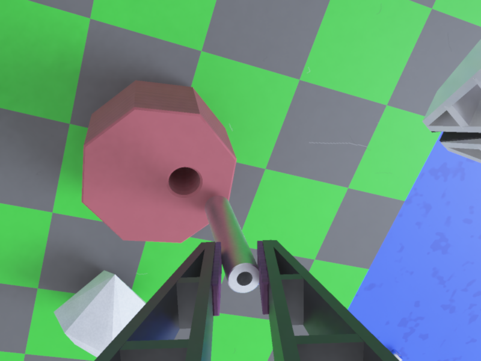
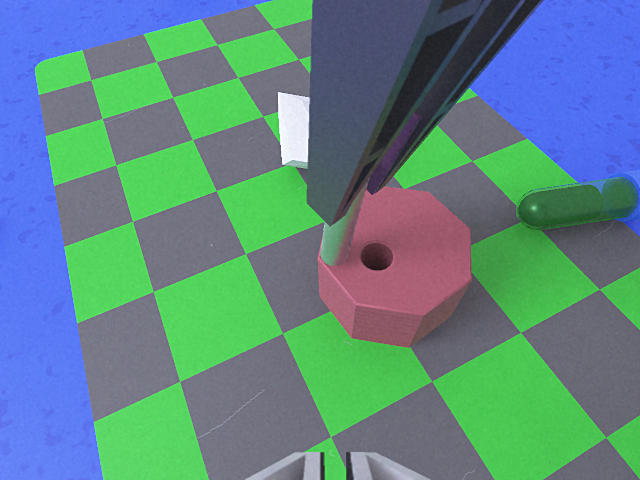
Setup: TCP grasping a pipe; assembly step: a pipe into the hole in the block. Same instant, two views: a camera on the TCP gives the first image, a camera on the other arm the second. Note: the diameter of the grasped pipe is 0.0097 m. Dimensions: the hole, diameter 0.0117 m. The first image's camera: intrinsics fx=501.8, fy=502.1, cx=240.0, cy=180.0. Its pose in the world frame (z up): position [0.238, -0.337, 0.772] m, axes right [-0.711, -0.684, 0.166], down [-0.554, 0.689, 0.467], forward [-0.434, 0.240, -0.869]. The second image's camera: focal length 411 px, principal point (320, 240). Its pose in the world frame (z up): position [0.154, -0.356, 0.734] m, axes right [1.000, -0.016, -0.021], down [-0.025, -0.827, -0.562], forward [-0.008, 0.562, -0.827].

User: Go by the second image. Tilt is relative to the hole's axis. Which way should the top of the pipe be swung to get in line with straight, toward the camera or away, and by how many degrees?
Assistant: Away from the camera, 6°

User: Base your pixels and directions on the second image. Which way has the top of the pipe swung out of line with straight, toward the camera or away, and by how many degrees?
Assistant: Toward the camera, 6°

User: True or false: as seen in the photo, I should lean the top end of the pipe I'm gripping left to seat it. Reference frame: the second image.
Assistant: True

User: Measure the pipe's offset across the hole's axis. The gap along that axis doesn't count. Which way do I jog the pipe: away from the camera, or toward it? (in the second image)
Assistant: away
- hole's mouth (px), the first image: (184, 182)
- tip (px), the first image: (217, 207)
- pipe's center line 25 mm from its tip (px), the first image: (228, 236)
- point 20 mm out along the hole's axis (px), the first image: (188, 210)
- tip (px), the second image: (334, 253)
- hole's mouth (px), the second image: (376, 255)
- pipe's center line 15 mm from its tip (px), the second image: (338, 233)
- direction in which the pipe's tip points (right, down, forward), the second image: [-0.06, 0.46, 0.89]
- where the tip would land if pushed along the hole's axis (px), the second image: (334, 257)
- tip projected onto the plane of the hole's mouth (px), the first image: (216, 203)
